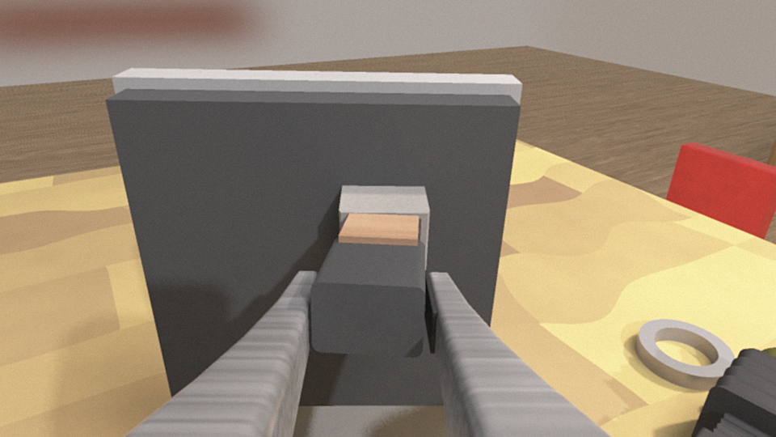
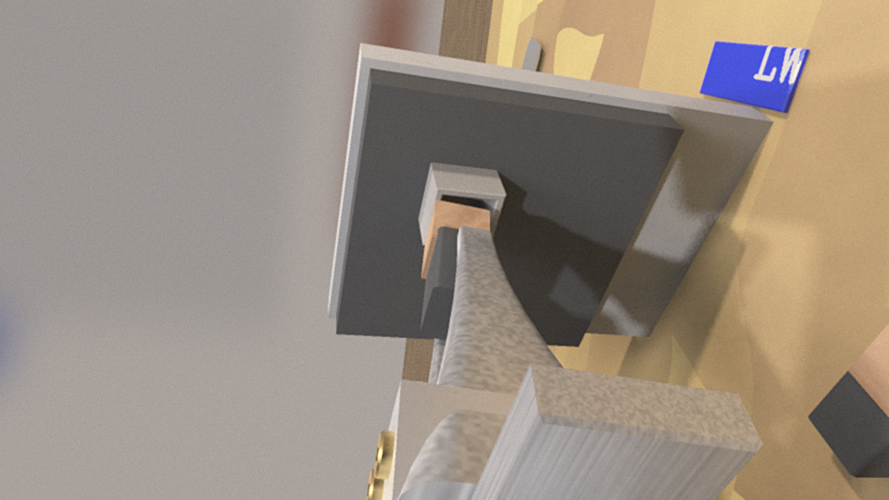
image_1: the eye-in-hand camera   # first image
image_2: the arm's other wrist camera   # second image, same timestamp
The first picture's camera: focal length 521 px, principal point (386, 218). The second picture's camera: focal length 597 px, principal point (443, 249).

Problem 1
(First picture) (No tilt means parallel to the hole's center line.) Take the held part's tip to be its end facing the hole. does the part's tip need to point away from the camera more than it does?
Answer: no
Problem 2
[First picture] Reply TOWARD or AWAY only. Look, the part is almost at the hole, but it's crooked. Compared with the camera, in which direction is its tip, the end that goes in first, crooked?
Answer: AWAY
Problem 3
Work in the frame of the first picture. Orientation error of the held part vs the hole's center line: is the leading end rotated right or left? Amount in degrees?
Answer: 5° right
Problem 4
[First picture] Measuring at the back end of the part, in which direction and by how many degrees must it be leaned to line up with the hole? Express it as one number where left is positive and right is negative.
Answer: -5°
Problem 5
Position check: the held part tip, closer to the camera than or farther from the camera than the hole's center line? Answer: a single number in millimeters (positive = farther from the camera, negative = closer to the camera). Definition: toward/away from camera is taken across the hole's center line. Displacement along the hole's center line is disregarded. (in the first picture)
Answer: -2.2
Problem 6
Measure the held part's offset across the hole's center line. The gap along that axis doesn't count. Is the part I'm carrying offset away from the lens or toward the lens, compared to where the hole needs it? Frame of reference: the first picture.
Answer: It's offset toward the lens.
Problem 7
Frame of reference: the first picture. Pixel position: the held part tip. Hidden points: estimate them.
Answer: (383, 245)
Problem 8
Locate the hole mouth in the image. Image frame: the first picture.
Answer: (383, 250)
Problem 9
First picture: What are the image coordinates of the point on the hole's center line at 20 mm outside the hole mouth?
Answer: (385, 305)
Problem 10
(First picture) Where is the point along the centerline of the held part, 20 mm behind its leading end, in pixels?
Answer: (375, 285)
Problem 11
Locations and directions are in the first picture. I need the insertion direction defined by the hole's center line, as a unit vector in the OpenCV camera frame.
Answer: [-0.02, -0.45, 0.89]
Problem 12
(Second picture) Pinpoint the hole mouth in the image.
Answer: (463, 221)
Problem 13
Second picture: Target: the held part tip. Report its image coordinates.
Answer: (456, 224)
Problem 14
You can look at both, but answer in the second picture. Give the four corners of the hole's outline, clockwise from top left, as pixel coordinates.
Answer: (443, 195), (496, 201), (483, 244), (432, 240)
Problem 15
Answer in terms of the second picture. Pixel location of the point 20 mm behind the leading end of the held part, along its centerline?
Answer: (453, 276)
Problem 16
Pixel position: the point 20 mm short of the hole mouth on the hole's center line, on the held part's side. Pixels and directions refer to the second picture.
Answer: (476, 267)
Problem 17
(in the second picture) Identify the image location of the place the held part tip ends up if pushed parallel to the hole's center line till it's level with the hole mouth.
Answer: (455, 220)
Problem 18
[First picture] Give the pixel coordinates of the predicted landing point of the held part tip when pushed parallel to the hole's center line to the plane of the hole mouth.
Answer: (383, 241)
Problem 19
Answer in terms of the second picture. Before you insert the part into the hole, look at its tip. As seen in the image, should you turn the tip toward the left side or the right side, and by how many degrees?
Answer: The left side, 11 degrees
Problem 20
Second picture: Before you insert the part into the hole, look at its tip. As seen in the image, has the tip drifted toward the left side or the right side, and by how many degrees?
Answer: The right side, 11 degrees
